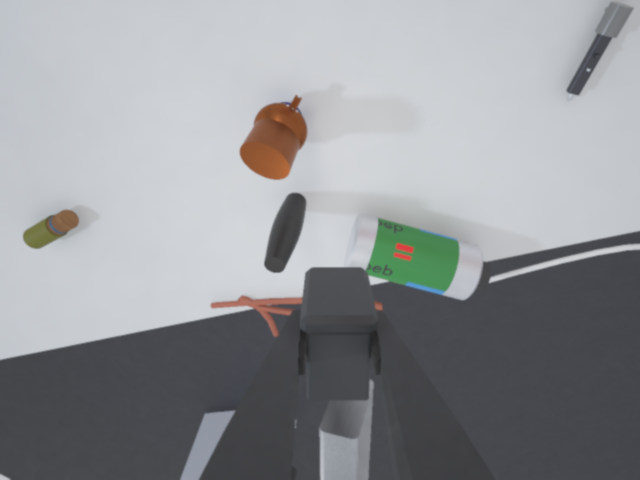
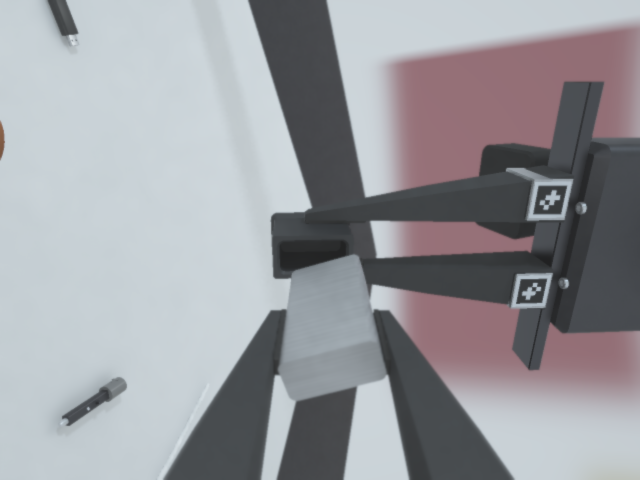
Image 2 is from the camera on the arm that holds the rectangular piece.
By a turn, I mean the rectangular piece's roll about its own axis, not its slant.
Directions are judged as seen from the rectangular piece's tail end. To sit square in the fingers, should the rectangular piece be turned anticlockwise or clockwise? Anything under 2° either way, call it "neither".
clockwise
